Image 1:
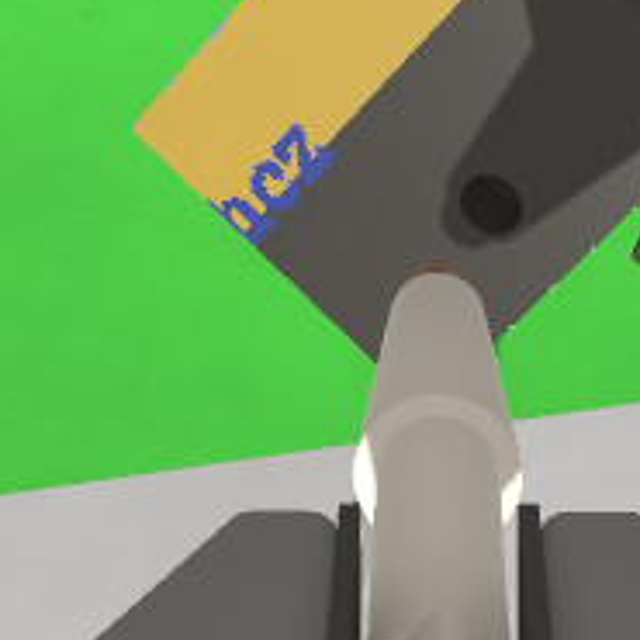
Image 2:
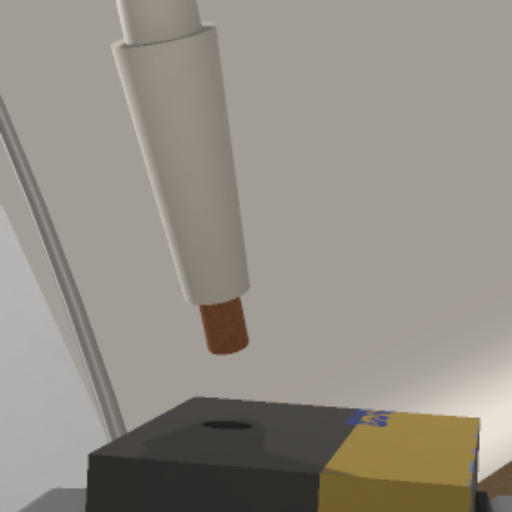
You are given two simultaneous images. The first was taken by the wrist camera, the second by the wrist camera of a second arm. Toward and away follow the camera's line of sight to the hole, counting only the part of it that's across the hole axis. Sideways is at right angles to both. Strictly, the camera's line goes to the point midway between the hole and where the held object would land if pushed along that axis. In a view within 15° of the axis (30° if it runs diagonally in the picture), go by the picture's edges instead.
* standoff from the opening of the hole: 6.0 mm
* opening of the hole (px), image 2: (227, 425)
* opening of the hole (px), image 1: (490, 204)
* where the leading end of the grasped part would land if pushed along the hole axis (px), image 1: (470, 245)
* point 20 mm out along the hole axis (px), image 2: (239, 179)
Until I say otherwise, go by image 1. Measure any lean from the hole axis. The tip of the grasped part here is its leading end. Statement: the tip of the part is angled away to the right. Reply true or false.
false
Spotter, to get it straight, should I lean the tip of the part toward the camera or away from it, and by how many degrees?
Toward the camera, 18°
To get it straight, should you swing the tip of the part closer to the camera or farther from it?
closer
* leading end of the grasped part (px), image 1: (437, 288)
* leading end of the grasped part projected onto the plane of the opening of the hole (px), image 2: (225, 418)
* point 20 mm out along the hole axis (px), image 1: (373, 355)
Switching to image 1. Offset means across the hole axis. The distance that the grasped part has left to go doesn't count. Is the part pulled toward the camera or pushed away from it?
pushed
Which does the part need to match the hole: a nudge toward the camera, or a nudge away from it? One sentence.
It needs a nudge toward the camera.
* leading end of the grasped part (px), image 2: (228, 346)
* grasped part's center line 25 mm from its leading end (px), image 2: (168, 56)
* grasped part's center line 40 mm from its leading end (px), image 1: (438, 600)
